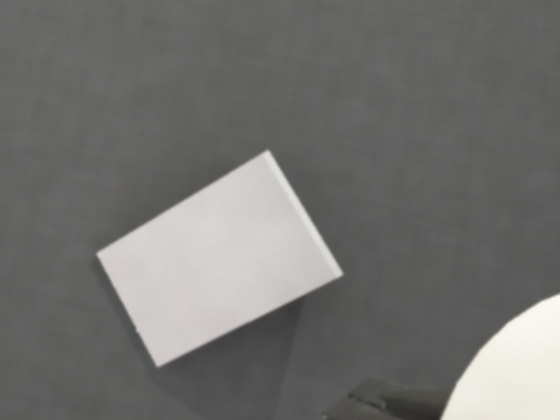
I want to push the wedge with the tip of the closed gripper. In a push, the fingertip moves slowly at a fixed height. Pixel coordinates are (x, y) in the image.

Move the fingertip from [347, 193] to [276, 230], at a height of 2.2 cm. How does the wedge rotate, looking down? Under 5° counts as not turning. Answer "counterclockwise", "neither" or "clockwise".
neither

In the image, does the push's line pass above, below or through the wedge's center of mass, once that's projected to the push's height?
Through it

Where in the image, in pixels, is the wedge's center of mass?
[229, 252]

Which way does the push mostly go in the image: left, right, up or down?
left
